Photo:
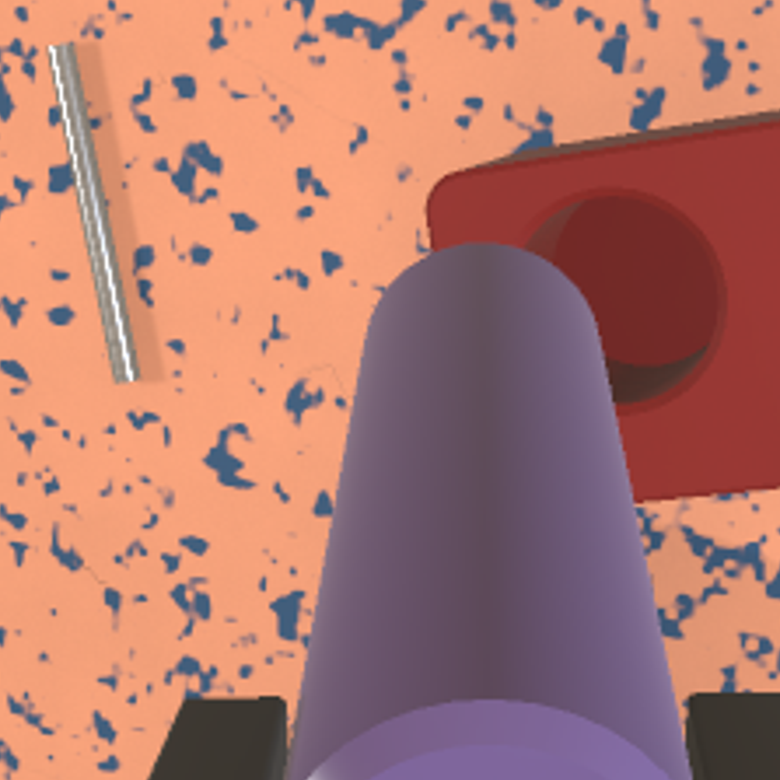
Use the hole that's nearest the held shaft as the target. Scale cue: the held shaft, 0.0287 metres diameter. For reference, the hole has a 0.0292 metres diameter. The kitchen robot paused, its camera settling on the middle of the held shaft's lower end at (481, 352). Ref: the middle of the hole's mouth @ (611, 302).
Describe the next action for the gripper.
Tilt the held shaft's tail end 13.2° left and 8.0° up in the image, pivoting on its tip. Move the held shaft 10.2 mm right and 1.5 mm up in the image. Then slide it straight in.
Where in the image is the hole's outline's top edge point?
(613, 197)
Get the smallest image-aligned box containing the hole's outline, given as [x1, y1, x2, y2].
[508, 197, 717, 406]
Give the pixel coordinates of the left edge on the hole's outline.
(508, 299)
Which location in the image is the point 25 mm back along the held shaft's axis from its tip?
(482, 423)
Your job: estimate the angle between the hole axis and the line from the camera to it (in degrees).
12.3
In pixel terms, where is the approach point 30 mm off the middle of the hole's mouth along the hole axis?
(571, 337)
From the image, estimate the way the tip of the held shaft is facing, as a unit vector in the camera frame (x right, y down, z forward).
[0.02, -0.32, 0.95]
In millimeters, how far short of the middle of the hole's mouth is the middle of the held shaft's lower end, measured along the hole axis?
Can't tell exactly when looking along the axis: about 16 to 43 mm. A look from the side would help.
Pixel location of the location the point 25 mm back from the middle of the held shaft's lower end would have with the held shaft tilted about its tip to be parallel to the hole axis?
(429, 390)
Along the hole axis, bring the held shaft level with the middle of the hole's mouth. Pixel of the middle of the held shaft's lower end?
(538, 311)
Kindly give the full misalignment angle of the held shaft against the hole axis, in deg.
15.6
